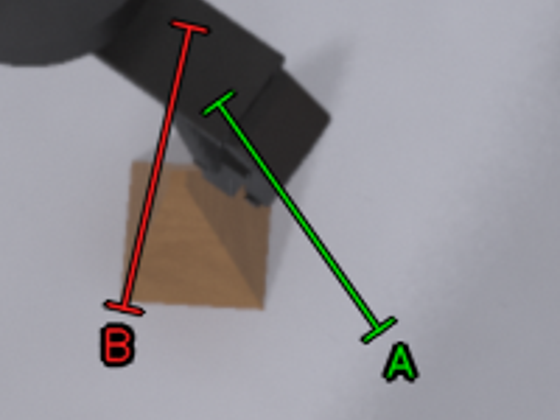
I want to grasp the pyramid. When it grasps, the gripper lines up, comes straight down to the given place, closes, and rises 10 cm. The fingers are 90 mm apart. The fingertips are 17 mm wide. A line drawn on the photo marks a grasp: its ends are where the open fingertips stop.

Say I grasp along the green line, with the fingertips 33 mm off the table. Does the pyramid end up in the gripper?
No
